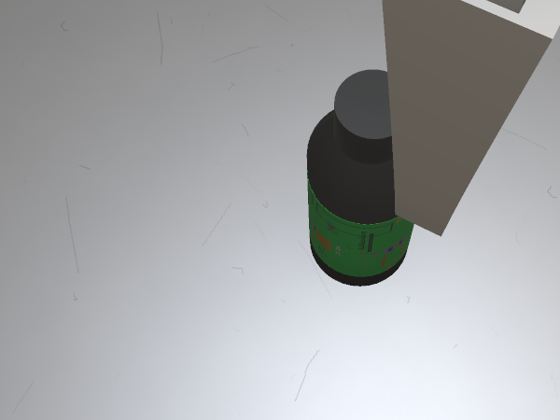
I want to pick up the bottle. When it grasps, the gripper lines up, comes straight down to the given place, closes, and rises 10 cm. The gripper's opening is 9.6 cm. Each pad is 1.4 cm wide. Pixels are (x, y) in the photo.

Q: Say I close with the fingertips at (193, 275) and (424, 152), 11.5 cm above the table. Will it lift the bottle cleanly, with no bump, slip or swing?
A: No
